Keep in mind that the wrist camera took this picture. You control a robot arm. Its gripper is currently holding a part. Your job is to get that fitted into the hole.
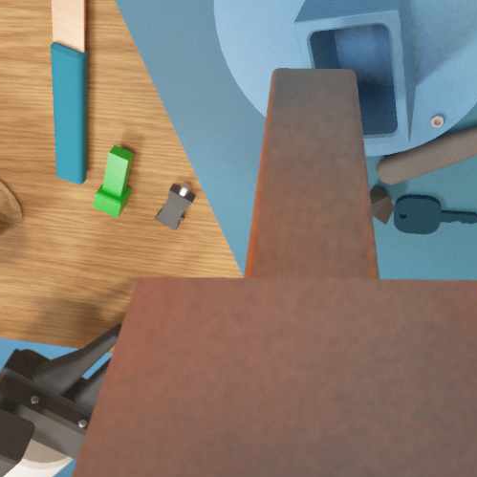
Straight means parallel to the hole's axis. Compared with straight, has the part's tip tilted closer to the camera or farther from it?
Farther from the camera.
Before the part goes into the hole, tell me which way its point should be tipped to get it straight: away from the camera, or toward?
Toward
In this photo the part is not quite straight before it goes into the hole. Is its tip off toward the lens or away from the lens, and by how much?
Away from the lens, 4.6°
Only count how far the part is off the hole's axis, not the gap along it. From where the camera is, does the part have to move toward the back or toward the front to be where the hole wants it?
front
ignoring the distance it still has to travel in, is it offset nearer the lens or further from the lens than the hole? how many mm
further from the lens, 4.2 mm
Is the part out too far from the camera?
Yes
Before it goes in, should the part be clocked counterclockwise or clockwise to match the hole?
counterclockwise
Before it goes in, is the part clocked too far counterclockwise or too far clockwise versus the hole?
clockwise
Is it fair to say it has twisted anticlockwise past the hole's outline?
No
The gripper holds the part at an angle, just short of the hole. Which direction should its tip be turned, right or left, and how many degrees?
Right, 9.4 degrees
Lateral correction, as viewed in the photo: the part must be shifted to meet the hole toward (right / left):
Right
